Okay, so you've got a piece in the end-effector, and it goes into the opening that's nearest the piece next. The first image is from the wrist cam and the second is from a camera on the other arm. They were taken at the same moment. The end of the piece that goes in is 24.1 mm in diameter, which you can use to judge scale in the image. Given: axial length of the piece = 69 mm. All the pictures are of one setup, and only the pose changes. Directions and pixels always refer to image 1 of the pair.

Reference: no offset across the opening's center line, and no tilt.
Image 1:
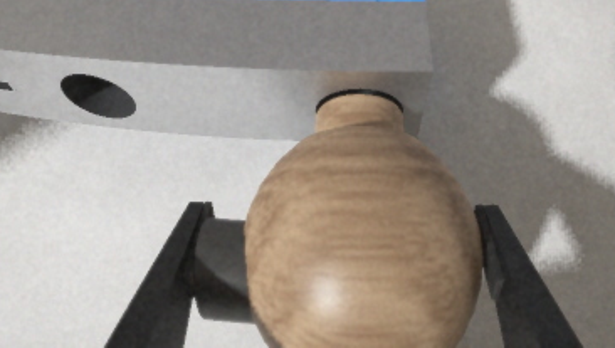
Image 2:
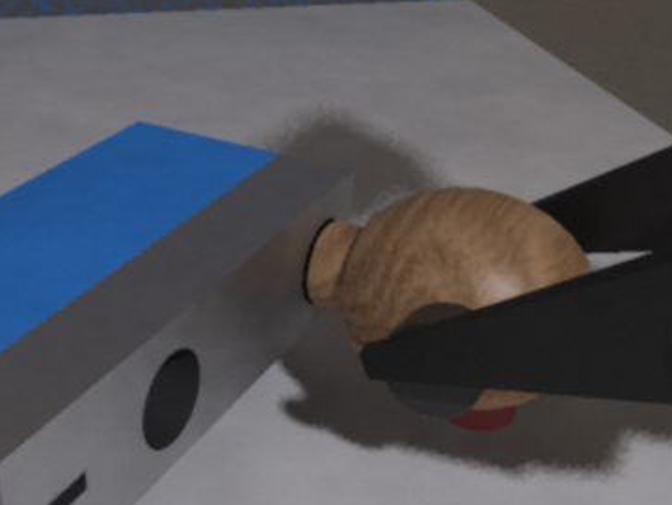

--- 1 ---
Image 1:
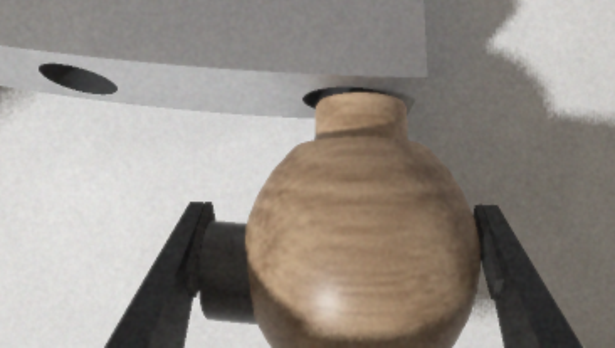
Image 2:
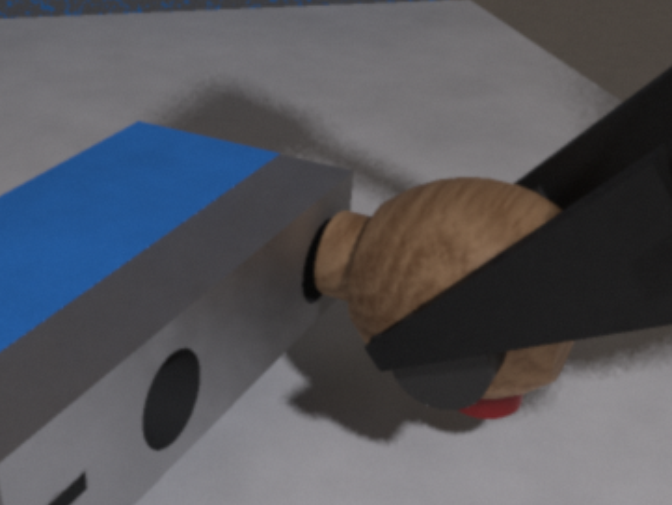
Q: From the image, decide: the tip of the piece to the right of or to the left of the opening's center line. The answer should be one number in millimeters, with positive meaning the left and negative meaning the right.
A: -3.6
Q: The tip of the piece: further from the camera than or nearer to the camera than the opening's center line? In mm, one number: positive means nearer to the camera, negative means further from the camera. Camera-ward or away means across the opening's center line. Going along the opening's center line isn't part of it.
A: +1.7
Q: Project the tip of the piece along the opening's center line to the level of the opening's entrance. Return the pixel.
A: x=361, y=99

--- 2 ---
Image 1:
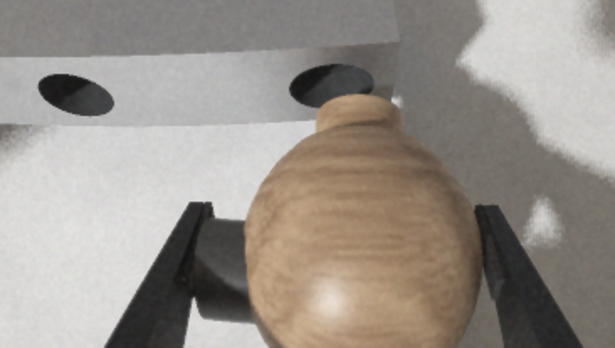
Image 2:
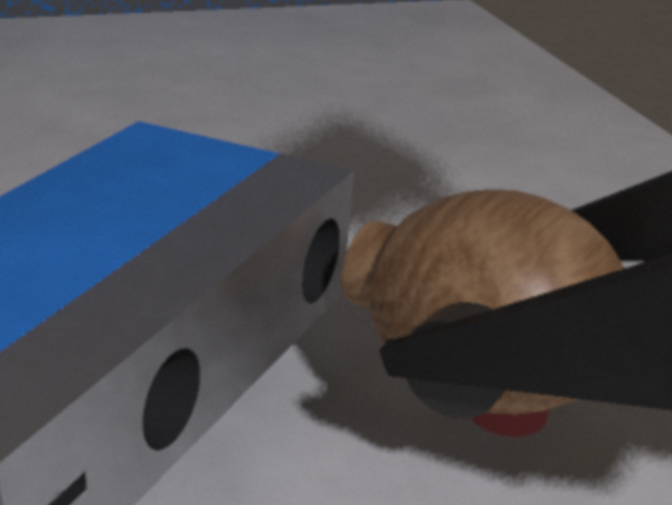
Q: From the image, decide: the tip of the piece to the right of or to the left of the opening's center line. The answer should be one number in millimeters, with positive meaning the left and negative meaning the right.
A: -6.7
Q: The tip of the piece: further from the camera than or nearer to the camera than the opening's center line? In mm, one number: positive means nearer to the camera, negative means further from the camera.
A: -0.9
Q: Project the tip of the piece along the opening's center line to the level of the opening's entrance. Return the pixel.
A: x=355, y=86

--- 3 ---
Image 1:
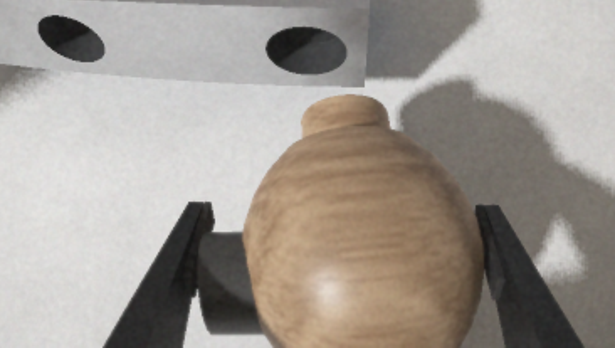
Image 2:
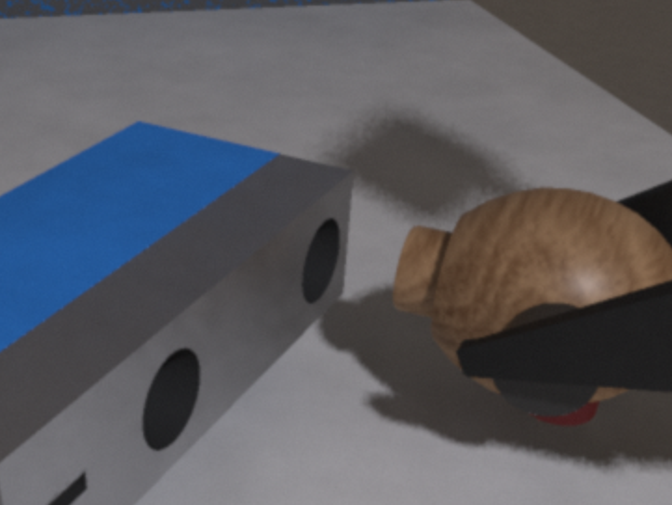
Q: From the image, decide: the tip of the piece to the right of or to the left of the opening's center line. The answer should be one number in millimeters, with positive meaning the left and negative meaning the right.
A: -11.6
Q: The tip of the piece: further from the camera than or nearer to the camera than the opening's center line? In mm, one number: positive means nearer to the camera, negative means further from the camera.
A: -0.9
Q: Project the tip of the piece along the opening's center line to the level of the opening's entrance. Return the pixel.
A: x=344, y=55

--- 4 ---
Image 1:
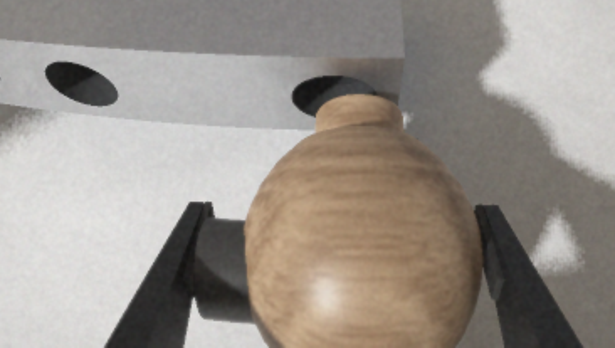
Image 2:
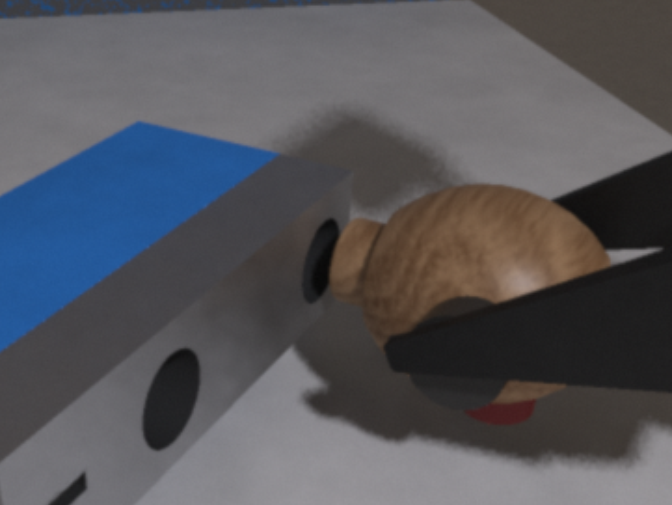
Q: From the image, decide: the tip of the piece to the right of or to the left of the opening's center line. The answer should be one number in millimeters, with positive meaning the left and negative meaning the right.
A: -6.9
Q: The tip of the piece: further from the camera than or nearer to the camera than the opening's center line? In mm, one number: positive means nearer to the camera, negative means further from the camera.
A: -0.9
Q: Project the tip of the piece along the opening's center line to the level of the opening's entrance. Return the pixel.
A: x=359, y=101
